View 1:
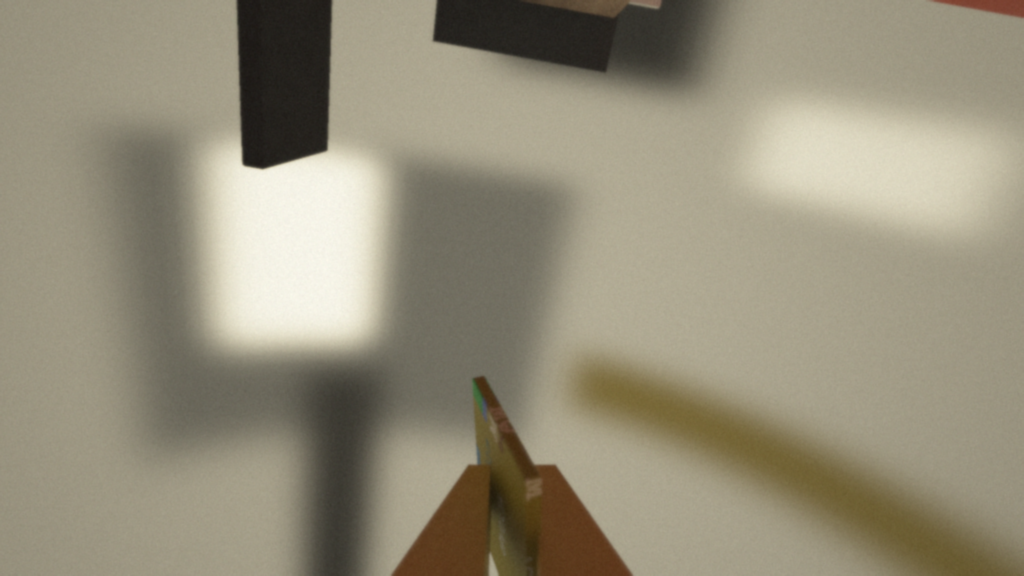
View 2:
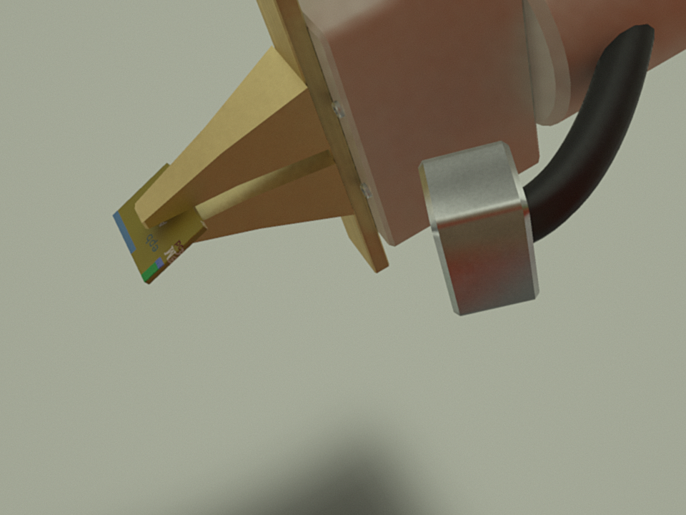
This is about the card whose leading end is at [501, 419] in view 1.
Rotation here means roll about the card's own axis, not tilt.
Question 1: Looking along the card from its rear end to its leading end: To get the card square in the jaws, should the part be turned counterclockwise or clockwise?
Counterclockwise

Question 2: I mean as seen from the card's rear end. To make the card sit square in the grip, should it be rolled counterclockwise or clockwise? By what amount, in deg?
19 deg counterclockwise
